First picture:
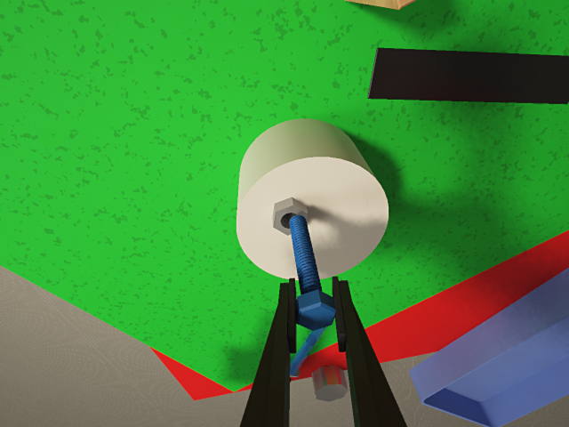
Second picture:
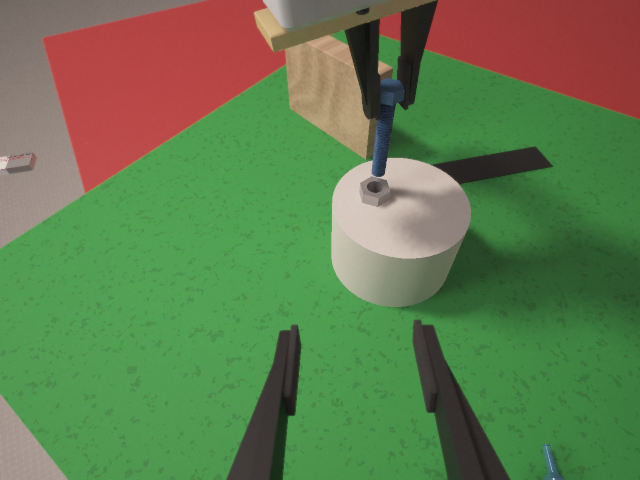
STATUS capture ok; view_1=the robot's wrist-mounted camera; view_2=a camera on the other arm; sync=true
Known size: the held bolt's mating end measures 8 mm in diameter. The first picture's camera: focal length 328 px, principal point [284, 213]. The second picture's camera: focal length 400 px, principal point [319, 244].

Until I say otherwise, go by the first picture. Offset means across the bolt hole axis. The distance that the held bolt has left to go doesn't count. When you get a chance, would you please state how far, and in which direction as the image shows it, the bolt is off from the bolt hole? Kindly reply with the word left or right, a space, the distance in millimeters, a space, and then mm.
right 3.3 mm

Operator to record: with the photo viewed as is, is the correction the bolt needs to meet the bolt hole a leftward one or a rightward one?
Leftward

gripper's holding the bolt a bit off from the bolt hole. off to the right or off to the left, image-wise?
to the right

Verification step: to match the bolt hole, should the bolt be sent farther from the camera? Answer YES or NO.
YES

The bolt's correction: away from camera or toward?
Away from the camera.

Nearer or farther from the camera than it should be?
nearer
